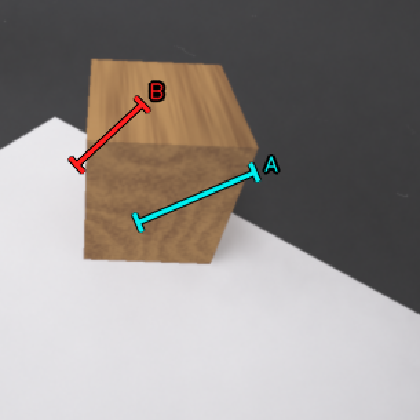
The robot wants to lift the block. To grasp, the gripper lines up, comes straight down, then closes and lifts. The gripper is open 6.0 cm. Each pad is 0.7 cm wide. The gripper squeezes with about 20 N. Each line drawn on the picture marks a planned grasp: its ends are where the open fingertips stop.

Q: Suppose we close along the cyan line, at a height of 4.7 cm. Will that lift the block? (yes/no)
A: no
